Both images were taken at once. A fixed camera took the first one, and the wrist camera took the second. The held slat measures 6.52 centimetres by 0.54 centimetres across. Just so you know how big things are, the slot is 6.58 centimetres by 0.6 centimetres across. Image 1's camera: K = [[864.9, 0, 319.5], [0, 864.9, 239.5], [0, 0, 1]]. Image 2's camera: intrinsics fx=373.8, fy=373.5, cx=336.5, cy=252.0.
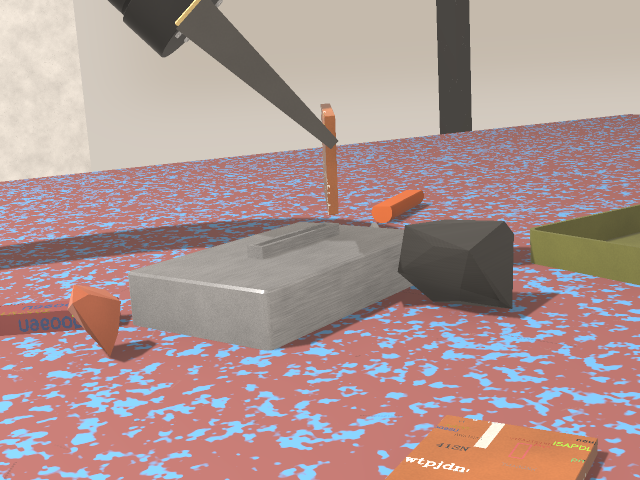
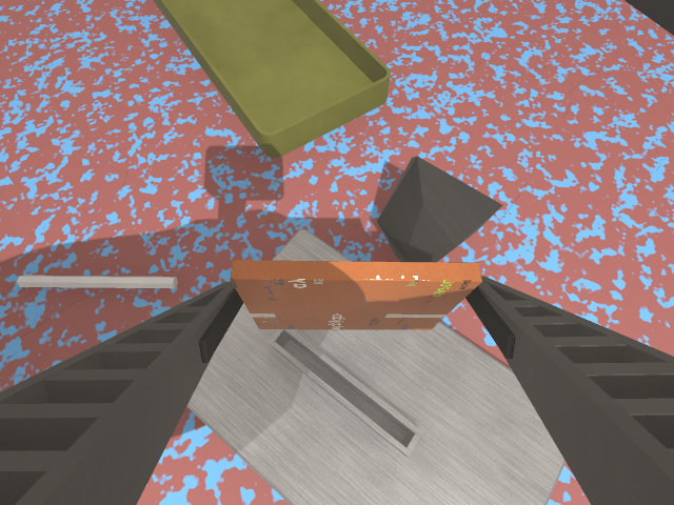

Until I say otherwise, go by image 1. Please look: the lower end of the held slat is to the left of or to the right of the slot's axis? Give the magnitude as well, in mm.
21 mm right
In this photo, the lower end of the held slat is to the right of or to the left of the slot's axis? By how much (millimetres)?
21 mm right
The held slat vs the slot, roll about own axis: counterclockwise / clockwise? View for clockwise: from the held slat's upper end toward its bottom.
counterclockwise
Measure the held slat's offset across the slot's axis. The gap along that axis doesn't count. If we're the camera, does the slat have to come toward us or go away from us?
away from us
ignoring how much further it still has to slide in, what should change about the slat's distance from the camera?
make it farther
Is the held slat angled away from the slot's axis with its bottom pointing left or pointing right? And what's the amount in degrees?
1 deg left
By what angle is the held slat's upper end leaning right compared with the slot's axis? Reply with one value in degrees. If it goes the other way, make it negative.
1
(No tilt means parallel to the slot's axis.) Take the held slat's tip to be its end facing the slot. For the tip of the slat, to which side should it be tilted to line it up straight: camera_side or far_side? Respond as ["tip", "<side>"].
["tip", "camera_side"]
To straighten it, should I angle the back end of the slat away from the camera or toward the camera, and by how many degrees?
Away from the camera, 3 degrees
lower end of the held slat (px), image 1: [330, 202]
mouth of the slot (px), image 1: [295, 233]
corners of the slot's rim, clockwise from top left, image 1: [252, 245], [325, 223], [333, 223], [261, 245]
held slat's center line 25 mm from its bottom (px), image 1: [329, 157]
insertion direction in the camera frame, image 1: [0.06, 0.98, 0.20]
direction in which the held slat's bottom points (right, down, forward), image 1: [0.04, 0.97, 0.25]
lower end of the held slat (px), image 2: [345, 322]
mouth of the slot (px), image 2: [341, 384]
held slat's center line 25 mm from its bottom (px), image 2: [350, 302]
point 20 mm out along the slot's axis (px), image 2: [341, 379]
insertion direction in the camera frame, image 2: [0.01, 0.42, 0.91]
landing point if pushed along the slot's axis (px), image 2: [345, 333]
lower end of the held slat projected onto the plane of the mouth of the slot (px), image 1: [332, 232]
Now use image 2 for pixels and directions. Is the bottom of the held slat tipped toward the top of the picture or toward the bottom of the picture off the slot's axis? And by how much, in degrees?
1 deg down
